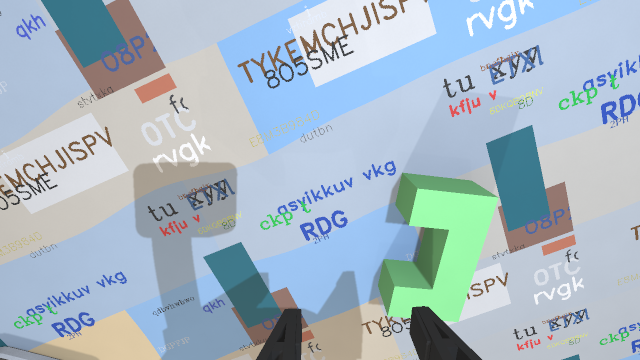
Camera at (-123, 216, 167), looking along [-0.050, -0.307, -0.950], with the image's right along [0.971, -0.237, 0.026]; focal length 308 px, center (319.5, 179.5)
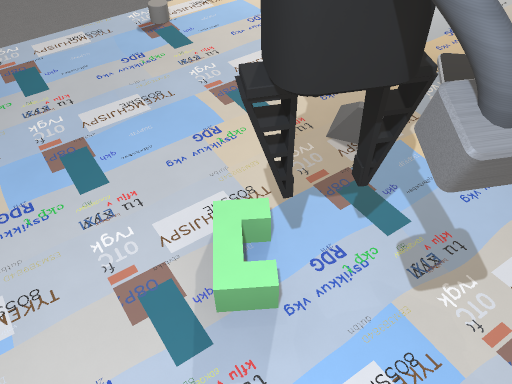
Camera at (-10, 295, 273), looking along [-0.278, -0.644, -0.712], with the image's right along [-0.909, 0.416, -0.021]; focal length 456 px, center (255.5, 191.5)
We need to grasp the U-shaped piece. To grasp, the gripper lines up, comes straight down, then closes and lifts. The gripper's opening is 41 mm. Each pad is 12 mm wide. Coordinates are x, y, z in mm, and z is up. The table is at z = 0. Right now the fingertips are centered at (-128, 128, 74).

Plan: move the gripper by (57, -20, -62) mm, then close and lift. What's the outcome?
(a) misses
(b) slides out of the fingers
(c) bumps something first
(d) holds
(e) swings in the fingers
d
